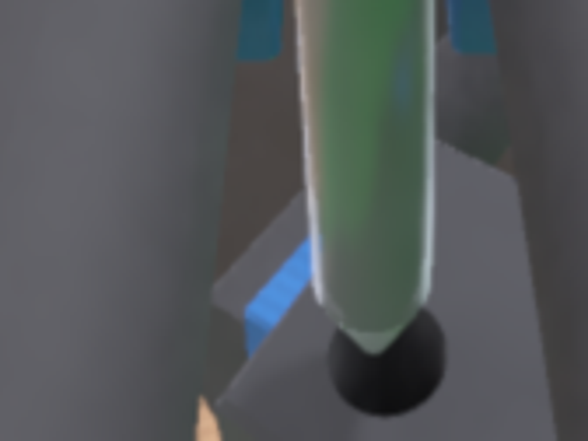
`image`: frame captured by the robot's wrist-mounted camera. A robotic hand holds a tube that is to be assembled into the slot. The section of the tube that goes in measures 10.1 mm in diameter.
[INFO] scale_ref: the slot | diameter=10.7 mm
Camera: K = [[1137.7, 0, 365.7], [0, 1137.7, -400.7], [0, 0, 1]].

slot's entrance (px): (387, 354)
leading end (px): (373, 338)
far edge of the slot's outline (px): (379, 297)
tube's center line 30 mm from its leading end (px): (367, 100)
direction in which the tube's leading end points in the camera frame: [0.02, 0.90, 0.44]
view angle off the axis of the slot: 34.0°
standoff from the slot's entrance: 0.9 mm
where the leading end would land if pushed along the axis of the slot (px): (374, 345)
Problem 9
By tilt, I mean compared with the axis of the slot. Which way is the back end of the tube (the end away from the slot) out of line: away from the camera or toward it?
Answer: Toward it
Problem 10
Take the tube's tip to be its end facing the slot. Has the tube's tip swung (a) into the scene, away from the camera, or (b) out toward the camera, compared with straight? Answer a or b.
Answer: a
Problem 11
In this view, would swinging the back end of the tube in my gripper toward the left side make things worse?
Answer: No
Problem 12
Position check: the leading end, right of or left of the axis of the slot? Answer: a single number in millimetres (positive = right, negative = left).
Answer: -1.0
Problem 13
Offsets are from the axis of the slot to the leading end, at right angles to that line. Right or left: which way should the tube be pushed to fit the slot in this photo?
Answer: It should be pushed to the right.
